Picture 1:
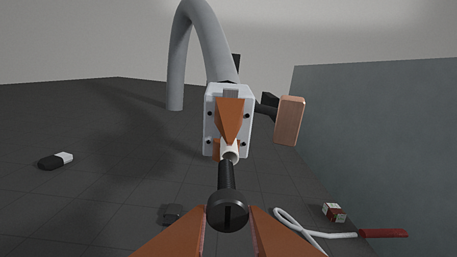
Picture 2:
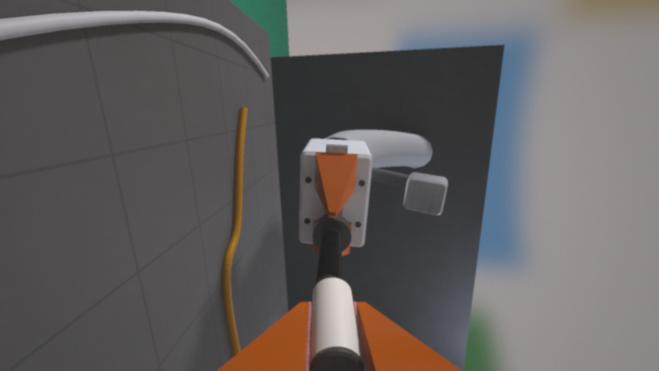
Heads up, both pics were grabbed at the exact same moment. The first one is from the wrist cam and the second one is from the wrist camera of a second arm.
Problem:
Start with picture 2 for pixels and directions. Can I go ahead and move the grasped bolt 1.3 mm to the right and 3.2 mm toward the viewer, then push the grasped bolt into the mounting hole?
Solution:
No. Tilt the grasped bolt's tail end 4° to the left, pivoting on its leading end. Then make that move, and slide it straight in.
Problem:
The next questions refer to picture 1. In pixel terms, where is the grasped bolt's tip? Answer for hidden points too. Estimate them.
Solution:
(225, 165)
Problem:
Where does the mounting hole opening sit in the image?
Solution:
(229, 158)
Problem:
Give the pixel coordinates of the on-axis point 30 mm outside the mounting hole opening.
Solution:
(230, 182)
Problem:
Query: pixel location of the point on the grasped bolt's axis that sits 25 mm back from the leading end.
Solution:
(226, 184)
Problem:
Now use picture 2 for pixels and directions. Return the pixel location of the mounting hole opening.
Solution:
(332, 293)
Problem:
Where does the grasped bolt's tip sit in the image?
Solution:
(328, 286)
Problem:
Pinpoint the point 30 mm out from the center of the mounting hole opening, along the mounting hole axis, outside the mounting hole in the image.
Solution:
(329, 253)
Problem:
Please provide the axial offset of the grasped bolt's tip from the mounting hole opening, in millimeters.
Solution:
8.2 mm
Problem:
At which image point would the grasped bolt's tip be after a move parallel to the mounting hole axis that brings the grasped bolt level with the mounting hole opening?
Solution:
(329, 299)
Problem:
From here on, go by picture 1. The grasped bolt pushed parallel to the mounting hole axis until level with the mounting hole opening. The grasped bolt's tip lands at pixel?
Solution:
(225, 159)
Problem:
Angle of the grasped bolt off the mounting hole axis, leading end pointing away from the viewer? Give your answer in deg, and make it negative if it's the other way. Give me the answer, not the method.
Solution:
+4
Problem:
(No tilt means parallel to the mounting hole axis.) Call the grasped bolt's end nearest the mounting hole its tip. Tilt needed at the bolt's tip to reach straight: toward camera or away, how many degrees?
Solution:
Toward, 4°
